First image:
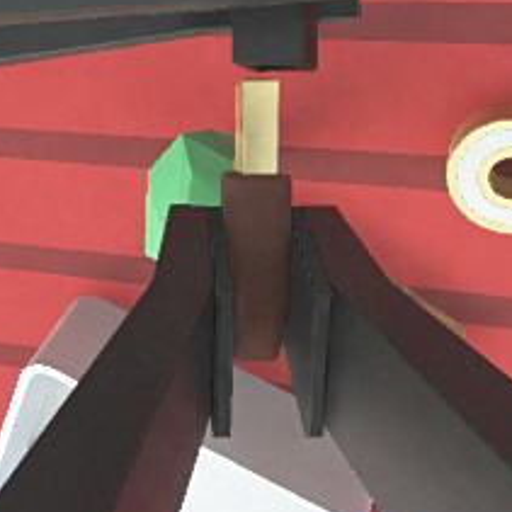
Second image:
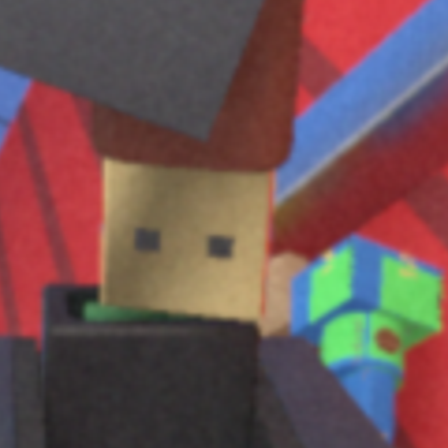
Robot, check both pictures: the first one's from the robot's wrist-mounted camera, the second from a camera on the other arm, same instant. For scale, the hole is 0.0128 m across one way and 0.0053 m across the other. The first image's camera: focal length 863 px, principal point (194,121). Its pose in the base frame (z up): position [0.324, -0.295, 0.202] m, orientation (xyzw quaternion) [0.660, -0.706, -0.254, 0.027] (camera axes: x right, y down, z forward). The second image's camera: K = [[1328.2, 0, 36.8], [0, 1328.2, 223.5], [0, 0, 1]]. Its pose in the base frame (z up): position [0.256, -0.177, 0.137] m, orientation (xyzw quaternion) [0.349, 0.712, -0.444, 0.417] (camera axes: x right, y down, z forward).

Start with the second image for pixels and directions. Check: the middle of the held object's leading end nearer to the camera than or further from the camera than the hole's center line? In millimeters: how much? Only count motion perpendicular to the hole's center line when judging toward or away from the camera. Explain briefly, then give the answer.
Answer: The second image: tip at (184,302), hole at (148,304)
The first image: tip at (256,81), hole at (277,68)
Let g be the gap along the axis, d the offset away from the second image's camera, and s the offset to the right in the second image
s ≈ 2.8 mm
In the second image it looks 0.3 mm out along the axis: 0.91 g + 0.41 d - 0.01 s = 0.3
In the first image it looks -2.7 mm across the axis (right is positive): 1.0 d - 0.01 s = -2.7
Solving: g = 1.6 mm, d = -2.7 mm
Answer: nearer, 2.7 mm

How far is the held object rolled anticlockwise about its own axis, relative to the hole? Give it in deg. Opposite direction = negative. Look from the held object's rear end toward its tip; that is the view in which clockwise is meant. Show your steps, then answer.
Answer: Across its tip, its midline runs from (106,294) to (265,310)
Matched to the hole, that would run from (105,303) to (263,301)
So it's rolled about 15° clockwise
Answer: -15
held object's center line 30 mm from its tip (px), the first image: (254,310)
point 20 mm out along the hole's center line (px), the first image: (276,224)
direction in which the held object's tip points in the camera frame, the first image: [0.01, -1.00, 0.01]
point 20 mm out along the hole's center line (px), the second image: (161,53)
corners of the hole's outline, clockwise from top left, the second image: (64,290), (224,290), (235,319), (67,318)
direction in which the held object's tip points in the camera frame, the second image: [0.00, 0.93, 0.37]
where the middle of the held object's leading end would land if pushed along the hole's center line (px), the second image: (183,321)
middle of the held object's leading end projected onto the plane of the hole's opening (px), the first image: (256,69)
